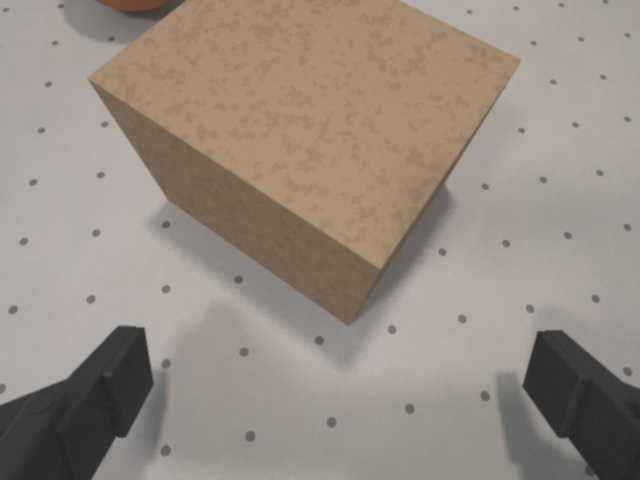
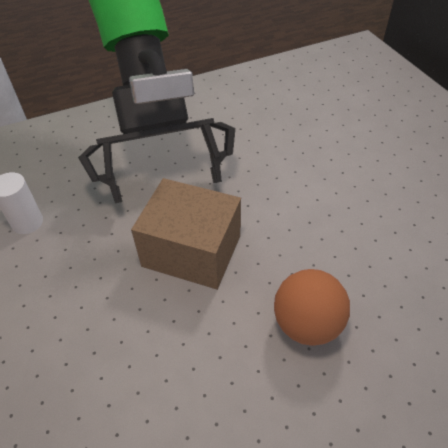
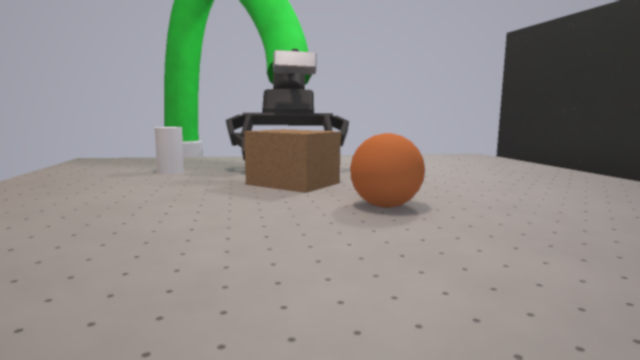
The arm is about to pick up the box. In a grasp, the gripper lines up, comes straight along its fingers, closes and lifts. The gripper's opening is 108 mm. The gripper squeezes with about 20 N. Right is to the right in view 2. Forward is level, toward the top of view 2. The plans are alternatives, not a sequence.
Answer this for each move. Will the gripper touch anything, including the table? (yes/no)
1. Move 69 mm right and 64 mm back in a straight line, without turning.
yes
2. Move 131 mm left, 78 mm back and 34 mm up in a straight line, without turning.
yes
